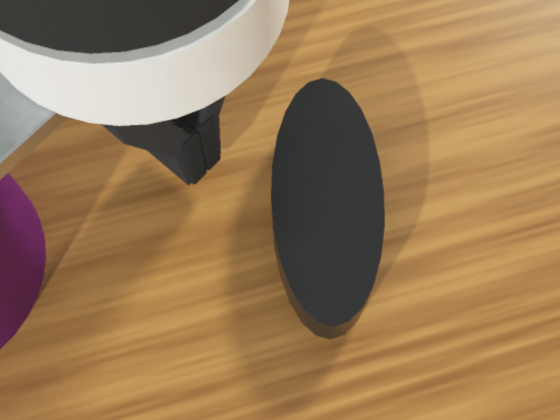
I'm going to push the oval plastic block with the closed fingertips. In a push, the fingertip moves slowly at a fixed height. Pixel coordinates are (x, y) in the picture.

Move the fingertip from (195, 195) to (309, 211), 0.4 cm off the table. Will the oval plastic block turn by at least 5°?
No
